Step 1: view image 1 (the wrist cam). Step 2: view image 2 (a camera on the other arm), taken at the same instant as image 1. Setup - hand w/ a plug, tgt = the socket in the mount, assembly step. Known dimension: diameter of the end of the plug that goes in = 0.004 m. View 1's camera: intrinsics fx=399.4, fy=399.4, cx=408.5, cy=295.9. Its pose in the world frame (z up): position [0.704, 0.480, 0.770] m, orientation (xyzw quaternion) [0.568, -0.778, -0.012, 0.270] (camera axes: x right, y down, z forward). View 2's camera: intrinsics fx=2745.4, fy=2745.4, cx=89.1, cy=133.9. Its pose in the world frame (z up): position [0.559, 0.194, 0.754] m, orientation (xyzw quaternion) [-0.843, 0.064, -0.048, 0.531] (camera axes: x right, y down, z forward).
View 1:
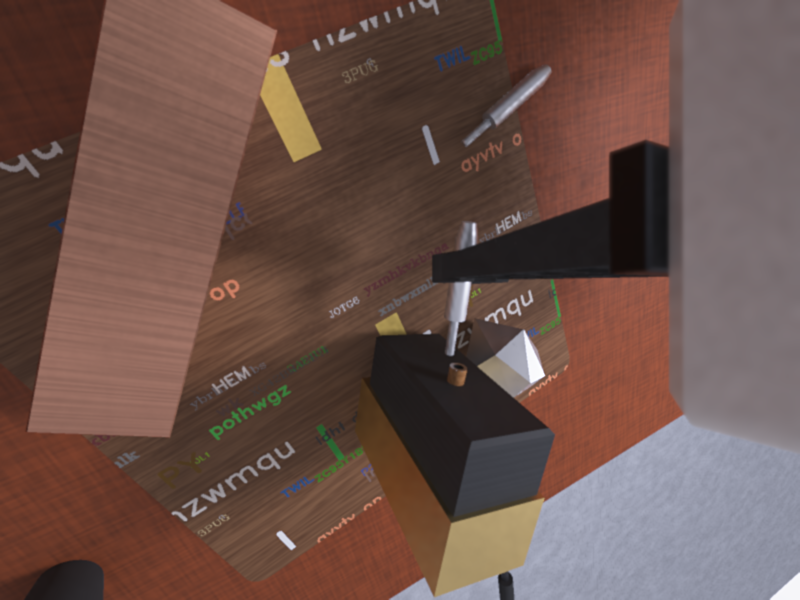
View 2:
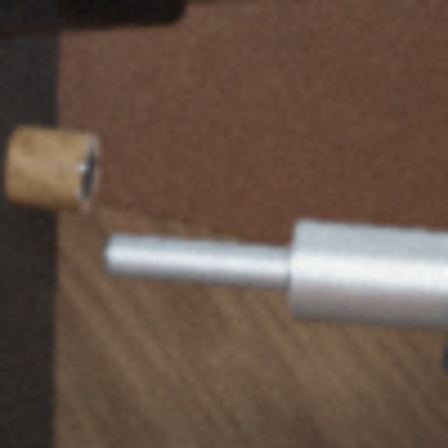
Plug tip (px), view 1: (449, 354)
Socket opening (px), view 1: (458, 367)
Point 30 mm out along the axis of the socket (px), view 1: (472, 302)
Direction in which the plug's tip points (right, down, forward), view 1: [-0.10, 0.94, 0.33]
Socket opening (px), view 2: (89, 174)
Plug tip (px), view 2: (106, 255)
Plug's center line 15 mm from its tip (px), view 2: (263, 268)
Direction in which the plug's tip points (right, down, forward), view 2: [-0.98, -0.08, 0.16]
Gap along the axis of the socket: 2 mm
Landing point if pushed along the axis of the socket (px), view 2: (88, 253)
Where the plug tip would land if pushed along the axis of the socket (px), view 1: (448, 358)

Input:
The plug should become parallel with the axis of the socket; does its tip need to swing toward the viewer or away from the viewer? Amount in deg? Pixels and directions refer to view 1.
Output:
Toward, 3 deg

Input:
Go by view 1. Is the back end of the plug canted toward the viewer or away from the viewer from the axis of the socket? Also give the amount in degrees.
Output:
Toward, 3 deg

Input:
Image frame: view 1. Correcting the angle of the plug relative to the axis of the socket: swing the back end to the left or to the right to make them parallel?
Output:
Right

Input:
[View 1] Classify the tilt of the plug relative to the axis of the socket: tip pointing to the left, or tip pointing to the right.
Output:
Right

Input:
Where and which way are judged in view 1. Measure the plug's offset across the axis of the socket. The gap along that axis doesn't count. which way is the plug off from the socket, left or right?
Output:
left

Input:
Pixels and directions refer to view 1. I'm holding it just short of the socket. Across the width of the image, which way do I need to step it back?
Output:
To the right.

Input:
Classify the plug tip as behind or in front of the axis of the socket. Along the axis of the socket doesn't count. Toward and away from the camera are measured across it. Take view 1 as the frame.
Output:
Behind

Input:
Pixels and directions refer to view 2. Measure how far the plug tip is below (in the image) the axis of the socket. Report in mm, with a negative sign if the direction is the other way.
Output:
7

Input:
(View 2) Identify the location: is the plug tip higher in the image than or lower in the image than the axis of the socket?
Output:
Lower
